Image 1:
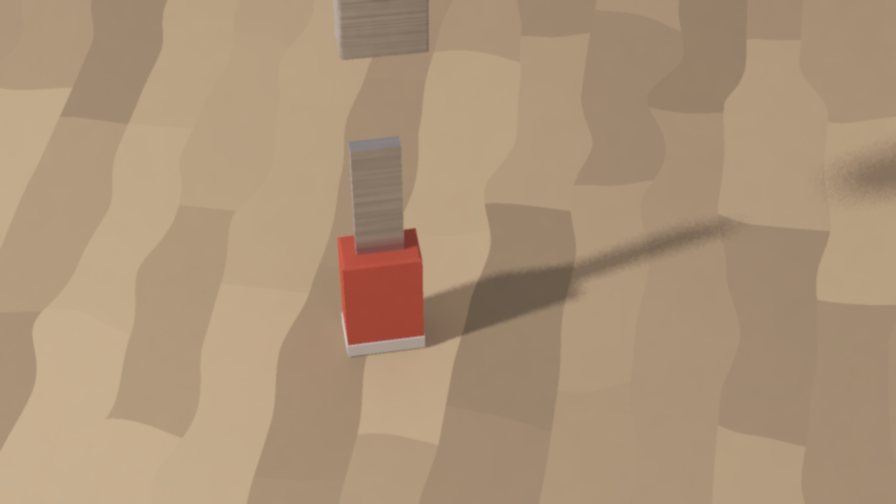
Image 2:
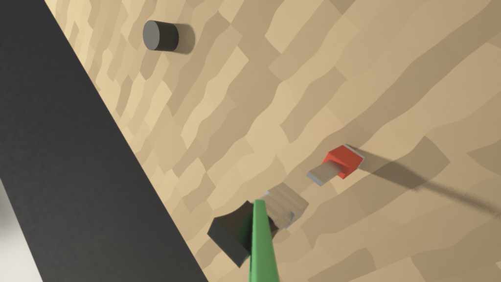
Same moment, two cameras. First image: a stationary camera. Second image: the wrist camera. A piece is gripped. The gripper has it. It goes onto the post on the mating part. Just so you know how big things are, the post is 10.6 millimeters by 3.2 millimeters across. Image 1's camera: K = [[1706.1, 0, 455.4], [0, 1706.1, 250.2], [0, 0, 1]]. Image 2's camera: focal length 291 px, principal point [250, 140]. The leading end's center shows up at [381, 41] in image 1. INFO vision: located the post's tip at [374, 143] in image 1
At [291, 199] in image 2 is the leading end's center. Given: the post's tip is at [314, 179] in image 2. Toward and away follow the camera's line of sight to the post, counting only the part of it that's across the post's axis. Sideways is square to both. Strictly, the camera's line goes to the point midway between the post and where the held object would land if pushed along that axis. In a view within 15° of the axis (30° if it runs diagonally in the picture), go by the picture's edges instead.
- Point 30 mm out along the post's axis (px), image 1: [369, 32]
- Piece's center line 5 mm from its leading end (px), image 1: [381, 21]
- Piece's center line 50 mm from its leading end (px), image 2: [227, 242]
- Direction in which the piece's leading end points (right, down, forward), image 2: [0.59, -0.16, 0.79]
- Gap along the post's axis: 28.4 mm
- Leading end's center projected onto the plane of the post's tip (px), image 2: [316, 183]
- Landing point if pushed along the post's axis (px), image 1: [385, 147]
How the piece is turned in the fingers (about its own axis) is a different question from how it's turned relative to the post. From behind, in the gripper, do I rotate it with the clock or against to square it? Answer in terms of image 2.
against
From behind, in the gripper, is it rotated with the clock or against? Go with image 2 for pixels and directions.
with
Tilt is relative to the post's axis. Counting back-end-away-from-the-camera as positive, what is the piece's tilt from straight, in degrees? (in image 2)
-2.3 degrees
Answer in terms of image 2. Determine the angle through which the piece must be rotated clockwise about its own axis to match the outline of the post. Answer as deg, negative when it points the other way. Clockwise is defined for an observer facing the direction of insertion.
-0.3
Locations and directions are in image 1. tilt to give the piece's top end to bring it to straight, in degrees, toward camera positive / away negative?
+2.2°
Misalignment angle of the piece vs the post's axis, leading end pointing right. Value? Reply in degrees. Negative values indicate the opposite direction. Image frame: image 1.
-0.8
